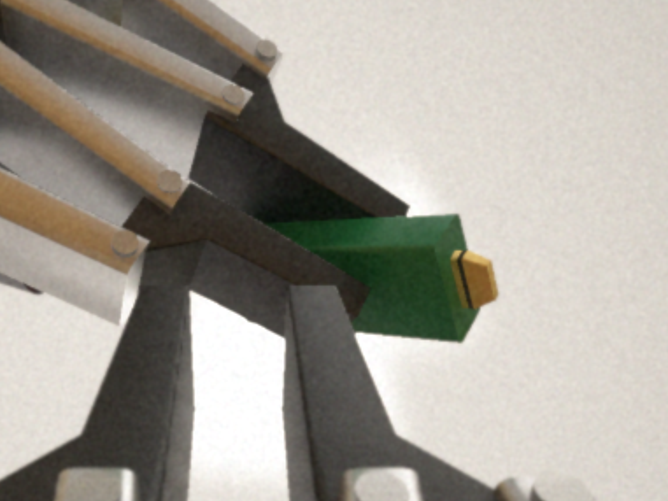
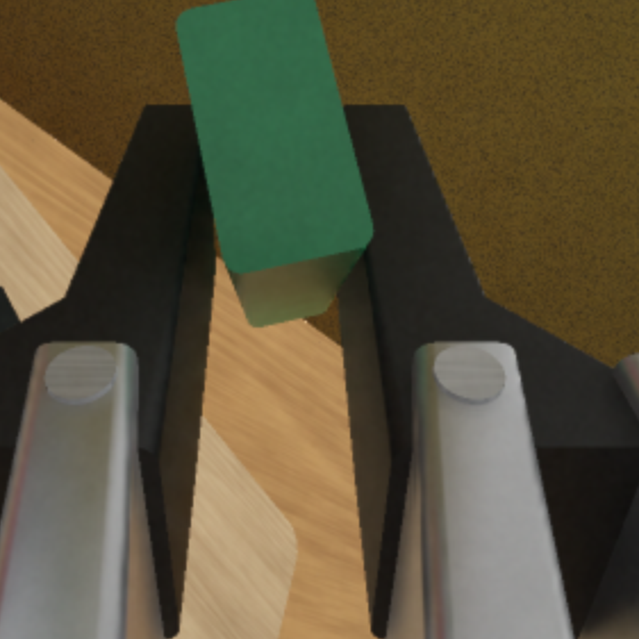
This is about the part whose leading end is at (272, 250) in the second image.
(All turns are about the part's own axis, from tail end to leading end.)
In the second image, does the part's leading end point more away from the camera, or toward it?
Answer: away
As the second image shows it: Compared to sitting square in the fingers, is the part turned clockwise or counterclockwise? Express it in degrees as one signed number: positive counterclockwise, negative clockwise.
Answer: 12
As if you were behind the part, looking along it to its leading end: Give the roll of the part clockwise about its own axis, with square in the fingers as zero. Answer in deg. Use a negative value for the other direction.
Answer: -12
